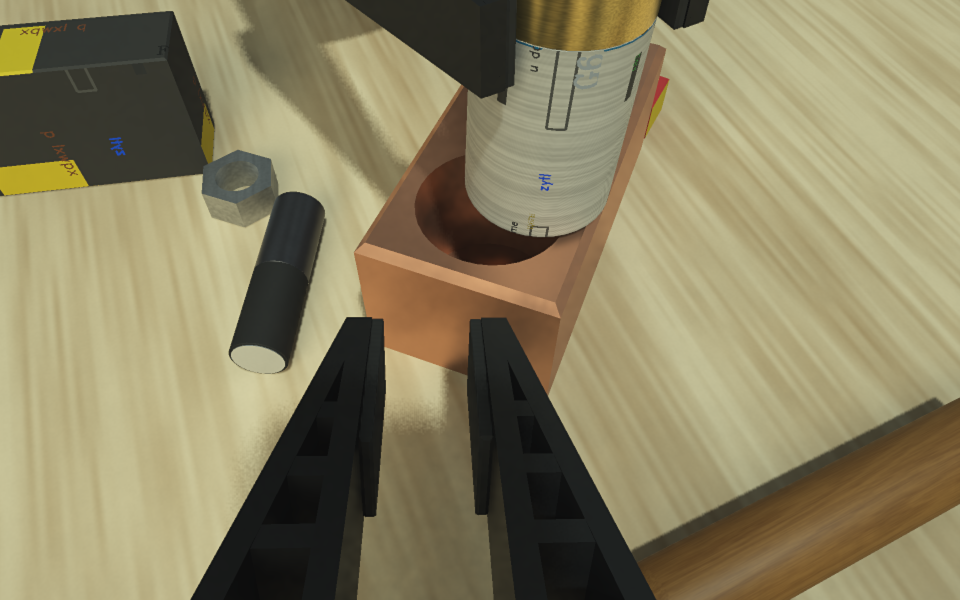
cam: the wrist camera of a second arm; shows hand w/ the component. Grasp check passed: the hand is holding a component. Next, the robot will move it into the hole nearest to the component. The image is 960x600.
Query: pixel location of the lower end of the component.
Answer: (536, 182)
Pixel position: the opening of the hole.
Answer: (491, 205)
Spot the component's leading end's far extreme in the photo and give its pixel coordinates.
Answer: (539, 133)
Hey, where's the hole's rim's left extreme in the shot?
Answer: (415, 200)
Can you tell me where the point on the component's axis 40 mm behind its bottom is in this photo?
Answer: (560, 28)
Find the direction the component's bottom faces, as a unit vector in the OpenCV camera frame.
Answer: [-0.04, 0.57, 0.82]
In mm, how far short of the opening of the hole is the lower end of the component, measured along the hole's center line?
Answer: 1.7 mm
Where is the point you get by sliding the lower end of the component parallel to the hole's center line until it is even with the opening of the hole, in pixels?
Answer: (536, 187)
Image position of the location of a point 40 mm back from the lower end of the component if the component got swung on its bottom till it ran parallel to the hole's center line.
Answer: (553, 26)
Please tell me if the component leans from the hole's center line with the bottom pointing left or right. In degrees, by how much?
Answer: left, 2 deg
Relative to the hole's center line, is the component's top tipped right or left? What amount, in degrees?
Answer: right, 2 deg
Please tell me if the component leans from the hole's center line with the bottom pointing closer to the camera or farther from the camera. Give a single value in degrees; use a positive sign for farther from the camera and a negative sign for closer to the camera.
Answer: 1
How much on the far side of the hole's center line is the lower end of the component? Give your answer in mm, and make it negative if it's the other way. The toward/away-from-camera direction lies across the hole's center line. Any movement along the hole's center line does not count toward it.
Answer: 6.4
